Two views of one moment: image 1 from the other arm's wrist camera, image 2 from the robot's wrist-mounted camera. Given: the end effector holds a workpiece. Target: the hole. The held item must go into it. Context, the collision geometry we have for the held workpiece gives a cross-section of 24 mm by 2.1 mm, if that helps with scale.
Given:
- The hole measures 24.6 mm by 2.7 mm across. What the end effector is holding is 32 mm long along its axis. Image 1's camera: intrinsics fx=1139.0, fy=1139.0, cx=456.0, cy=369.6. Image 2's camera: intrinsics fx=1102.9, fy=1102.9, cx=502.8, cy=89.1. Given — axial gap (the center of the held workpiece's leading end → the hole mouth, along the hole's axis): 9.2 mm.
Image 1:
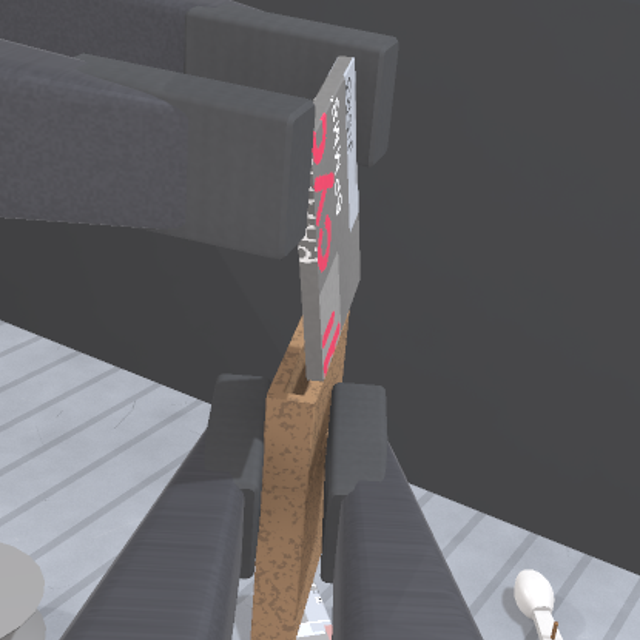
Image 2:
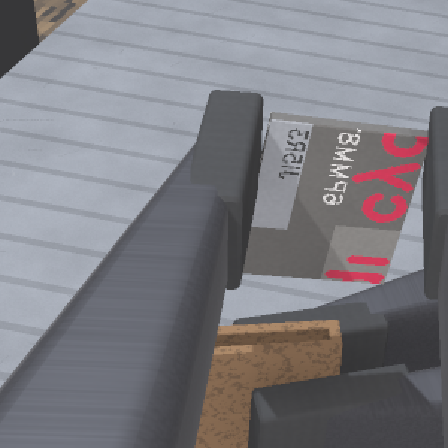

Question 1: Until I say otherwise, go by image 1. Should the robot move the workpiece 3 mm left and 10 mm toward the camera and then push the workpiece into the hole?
Not yet. That move goes the wrong way. Swing the workpiece's rear end 7° right and 7° away from the camera, pivoting on its leading end. Move the workpiece 3 mm left and 10 mm away from the camera. Then slide it straight in.

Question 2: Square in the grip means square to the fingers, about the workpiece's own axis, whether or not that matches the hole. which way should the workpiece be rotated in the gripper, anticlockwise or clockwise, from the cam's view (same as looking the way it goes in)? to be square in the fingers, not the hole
clockwise

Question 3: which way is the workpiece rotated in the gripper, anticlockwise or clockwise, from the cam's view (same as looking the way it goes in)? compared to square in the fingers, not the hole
anticlockwise

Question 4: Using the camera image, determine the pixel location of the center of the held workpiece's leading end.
(335, 327)

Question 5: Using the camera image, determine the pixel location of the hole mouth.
(311, 350)

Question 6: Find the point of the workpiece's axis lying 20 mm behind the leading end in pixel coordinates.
(329, 189)

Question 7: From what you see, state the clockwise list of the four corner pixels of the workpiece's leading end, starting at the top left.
(345, 278), (360, 279), (323, 382), (306, 381)

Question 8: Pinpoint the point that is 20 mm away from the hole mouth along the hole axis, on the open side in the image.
(322, 218)

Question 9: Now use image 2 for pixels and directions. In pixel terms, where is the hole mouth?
(253, 337)

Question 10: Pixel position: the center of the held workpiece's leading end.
(311, 275)

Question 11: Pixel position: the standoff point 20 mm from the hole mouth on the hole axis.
(256, 242)

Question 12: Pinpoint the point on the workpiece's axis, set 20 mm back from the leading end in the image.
(336, 185)

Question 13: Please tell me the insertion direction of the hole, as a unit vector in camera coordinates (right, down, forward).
[-0.14, 0.85, 0.51]

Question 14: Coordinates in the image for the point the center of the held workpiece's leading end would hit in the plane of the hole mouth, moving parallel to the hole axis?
(309, 316)

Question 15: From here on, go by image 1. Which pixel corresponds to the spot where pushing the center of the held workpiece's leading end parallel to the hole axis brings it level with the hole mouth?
(329, 387)

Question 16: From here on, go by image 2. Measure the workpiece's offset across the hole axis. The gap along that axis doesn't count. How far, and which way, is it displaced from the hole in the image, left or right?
9 mm right
